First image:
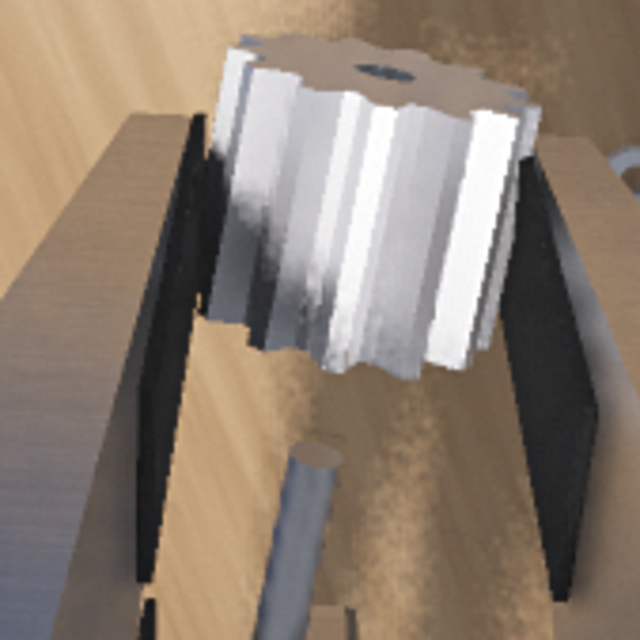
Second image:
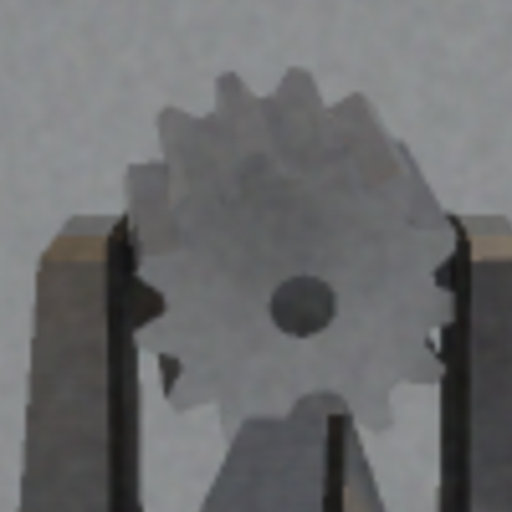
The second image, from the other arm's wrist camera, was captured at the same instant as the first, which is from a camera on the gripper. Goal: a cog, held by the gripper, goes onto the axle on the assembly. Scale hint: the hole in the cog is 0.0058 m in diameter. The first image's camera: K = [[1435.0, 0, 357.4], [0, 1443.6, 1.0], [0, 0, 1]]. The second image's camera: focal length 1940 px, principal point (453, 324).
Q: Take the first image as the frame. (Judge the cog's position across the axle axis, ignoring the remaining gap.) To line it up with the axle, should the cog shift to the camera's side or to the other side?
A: the camera's side
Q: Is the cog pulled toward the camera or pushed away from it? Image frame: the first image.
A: pushed
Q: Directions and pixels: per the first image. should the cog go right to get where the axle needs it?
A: yes
